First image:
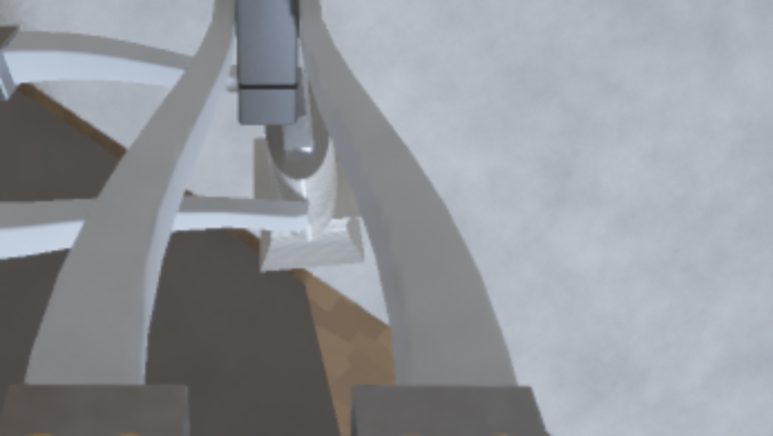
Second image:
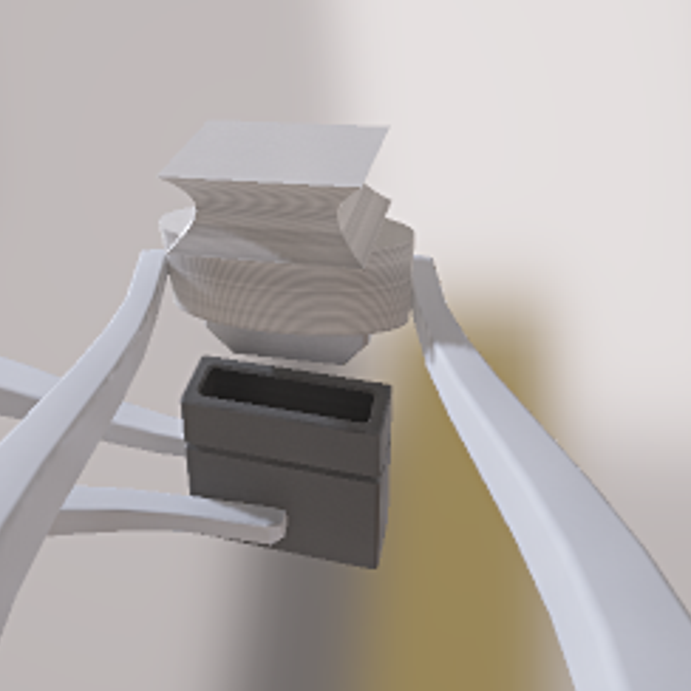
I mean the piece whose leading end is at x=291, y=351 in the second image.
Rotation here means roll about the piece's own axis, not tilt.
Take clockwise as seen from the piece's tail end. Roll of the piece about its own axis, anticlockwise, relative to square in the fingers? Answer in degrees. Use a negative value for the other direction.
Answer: -14.5
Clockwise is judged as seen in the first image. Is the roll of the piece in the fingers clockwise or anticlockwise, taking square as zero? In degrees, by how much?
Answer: Anticlockwise, 14.5°
